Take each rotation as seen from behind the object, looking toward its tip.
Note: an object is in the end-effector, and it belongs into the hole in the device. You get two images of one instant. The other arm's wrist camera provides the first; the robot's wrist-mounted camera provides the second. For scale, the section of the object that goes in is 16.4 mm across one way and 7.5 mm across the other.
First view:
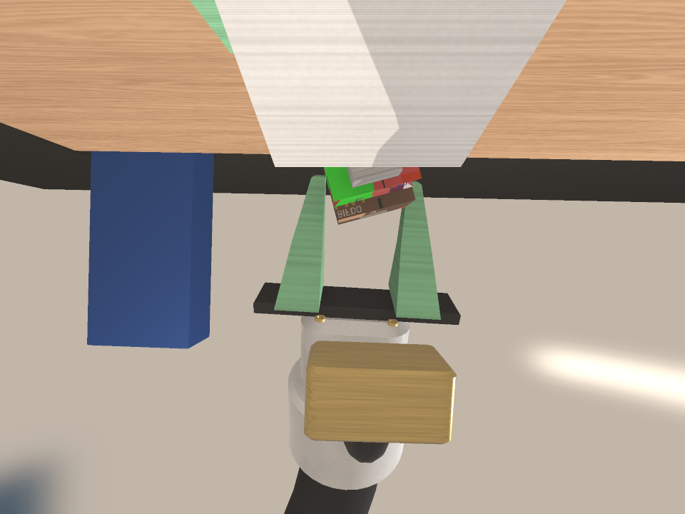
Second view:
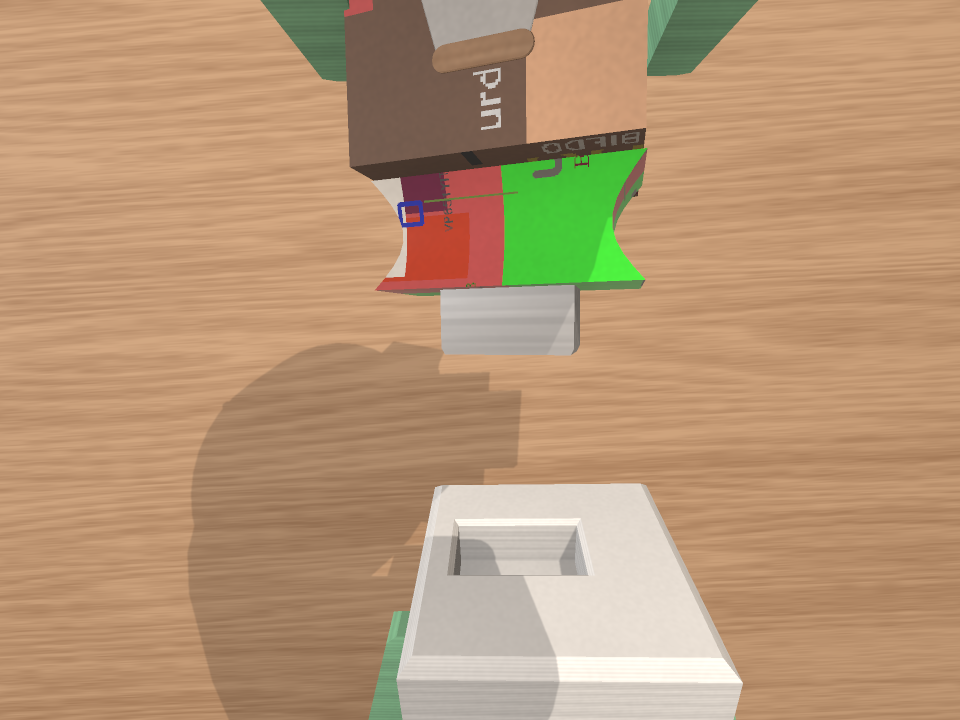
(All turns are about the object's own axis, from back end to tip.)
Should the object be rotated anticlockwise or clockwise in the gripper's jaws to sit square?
Anticlockwise
